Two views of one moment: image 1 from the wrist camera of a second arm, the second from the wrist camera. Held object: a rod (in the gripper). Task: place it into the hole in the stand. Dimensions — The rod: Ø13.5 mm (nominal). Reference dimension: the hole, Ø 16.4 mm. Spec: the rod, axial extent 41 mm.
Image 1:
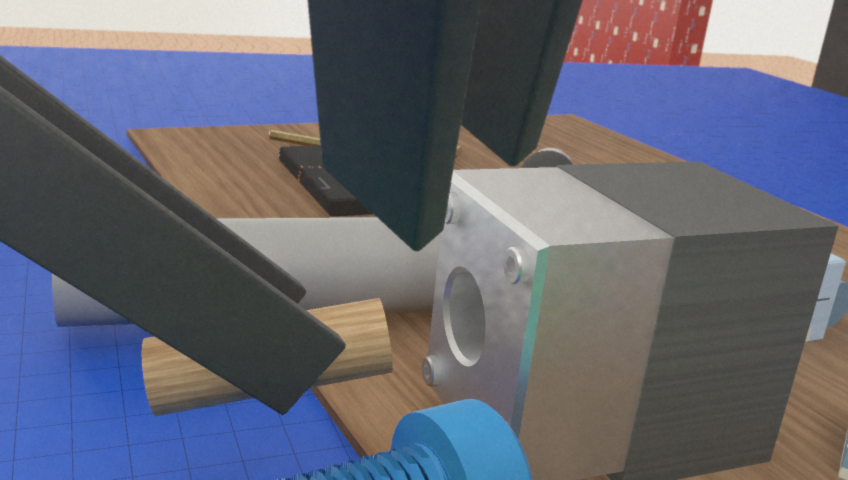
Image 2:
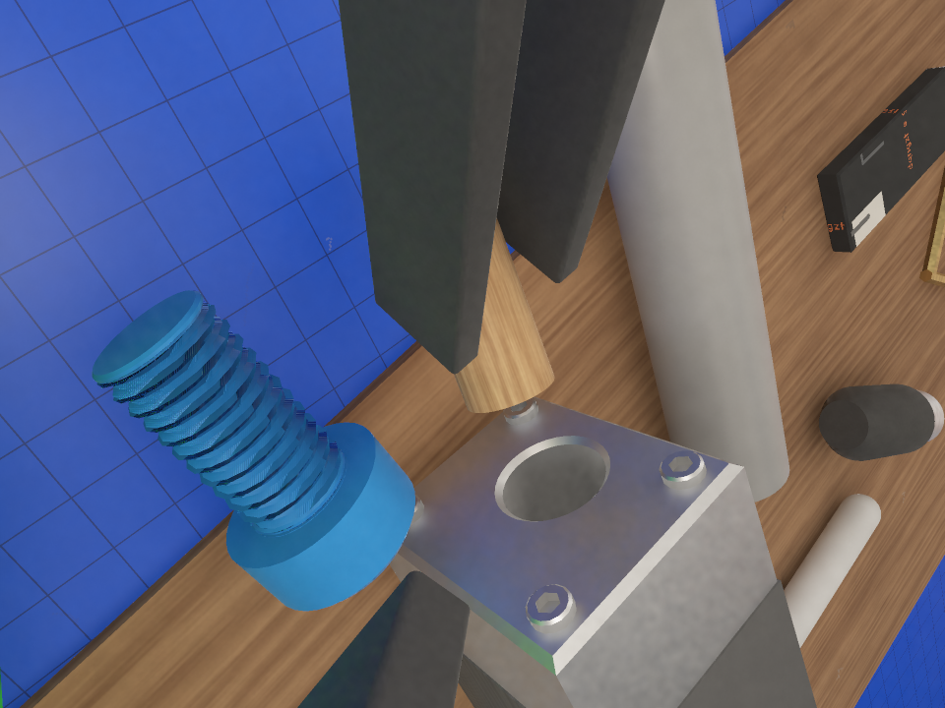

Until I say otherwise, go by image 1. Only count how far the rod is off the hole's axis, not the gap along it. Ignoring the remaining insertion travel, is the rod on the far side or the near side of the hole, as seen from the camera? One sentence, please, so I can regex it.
It is on the far side.
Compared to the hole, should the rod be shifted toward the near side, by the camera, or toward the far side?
Toward the near side, 3 mm.
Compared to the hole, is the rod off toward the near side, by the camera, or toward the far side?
Toward the far side, 3 mm.
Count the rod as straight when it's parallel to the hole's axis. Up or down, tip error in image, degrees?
Up 4°
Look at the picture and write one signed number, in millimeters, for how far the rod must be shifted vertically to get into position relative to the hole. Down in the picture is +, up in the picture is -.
-2 mm
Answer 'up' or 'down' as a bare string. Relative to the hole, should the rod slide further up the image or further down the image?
up
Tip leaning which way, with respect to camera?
Toward the camera.
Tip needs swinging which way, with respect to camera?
Away from the camera.
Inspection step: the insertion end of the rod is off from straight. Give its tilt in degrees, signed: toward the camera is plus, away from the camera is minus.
14°
